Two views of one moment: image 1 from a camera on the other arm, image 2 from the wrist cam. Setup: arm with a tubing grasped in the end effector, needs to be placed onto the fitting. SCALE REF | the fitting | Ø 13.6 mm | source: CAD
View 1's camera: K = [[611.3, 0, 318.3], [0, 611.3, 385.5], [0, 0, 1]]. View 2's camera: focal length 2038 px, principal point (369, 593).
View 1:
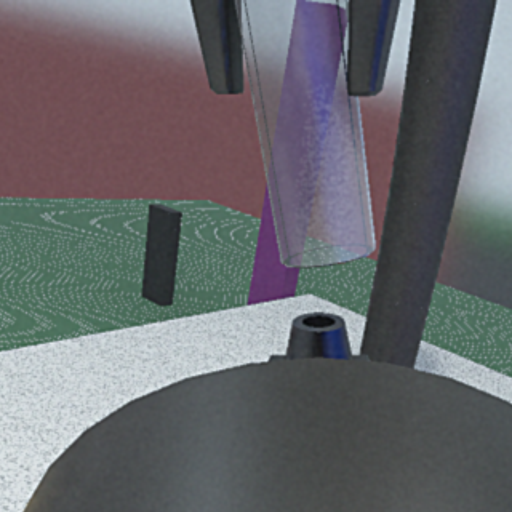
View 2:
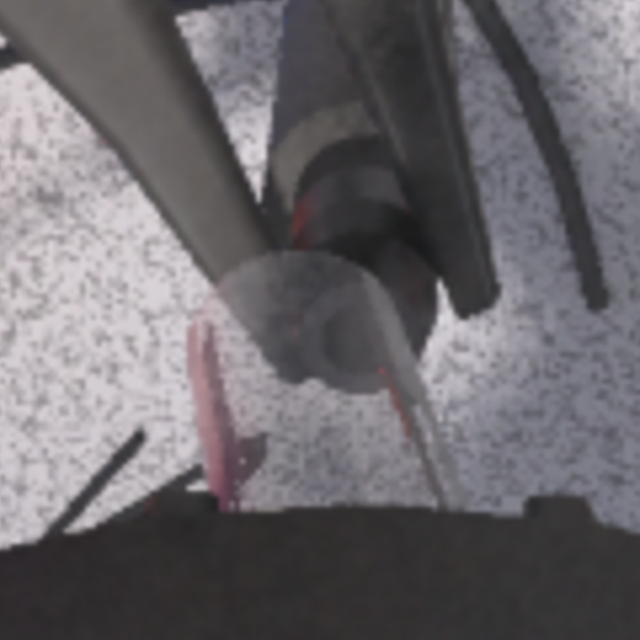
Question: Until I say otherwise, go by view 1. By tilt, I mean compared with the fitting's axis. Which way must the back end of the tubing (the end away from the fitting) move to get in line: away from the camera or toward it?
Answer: Toward it
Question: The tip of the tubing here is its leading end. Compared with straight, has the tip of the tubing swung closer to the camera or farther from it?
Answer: closer
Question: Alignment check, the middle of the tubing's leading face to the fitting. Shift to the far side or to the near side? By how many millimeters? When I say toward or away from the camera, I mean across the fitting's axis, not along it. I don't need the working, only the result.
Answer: far side, 8.5 mm
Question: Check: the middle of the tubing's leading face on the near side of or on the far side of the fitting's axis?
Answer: near side
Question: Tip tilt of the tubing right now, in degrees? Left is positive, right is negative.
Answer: -9°
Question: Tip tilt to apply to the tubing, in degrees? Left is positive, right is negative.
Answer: +9°
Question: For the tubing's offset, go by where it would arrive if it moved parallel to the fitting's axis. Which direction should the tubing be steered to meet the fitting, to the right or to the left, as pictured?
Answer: It should be steered to the left.
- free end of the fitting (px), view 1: (318, 321)
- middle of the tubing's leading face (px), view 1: (328, 255)
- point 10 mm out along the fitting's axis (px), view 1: (318, 272)
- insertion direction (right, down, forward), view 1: [0.00, 0.89, 0.46]
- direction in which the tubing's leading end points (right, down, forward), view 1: [0.15, 0.90, 0.40]
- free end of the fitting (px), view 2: (361, 339)
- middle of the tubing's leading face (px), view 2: (294, 350)
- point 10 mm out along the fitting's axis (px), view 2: (360, 396)
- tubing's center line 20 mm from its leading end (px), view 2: (330, 482)
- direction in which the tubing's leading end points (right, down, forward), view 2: [-0.15, -0.55, 0.82]
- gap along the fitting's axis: 15.7 mm
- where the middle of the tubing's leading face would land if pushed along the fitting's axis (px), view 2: (301, 262)
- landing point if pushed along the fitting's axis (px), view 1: (327, 338)
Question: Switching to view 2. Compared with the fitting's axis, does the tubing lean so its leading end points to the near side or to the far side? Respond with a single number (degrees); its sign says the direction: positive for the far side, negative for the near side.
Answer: 1
